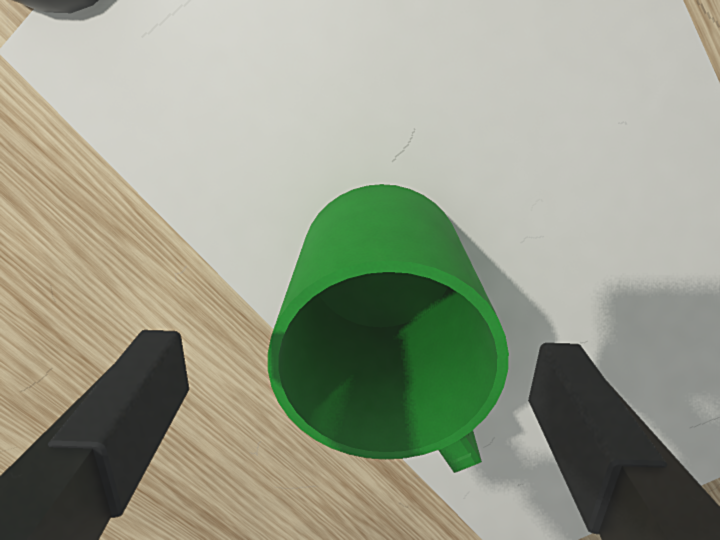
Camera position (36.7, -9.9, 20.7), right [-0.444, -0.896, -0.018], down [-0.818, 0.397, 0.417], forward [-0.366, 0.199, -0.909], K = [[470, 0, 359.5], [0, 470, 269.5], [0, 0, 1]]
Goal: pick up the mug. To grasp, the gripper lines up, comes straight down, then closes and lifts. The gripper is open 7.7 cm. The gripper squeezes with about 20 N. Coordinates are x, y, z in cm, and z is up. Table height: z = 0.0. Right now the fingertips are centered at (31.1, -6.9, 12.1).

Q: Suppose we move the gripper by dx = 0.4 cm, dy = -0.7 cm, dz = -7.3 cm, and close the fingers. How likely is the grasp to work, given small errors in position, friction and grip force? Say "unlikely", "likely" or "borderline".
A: unlikely

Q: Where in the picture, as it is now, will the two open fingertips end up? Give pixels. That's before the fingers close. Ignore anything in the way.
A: (267, 226) and (483, 232)

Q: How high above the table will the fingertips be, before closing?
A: 4.9 cm

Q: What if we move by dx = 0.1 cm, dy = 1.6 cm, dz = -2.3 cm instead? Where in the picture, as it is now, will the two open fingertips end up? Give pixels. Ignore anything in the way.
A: (166, 327) and (449, 336)

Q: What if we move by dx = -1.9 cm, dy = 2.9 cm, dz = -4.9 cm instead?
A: (197, 348) and (421, 355)

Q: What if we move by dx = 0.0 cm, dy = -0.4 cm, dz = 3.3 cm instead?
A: (133, 479) and (628, 496)

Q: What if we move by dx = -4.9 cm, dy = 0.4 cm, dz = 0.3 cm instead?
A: (278, 517) and (579, 527)

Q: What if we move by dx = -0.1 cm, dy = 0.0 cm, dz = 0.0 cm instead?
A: (187, 363) and (533, 374)

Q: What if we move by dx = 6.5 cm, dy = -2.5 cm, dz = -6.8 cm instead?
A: (208, 27) and (471, 34)
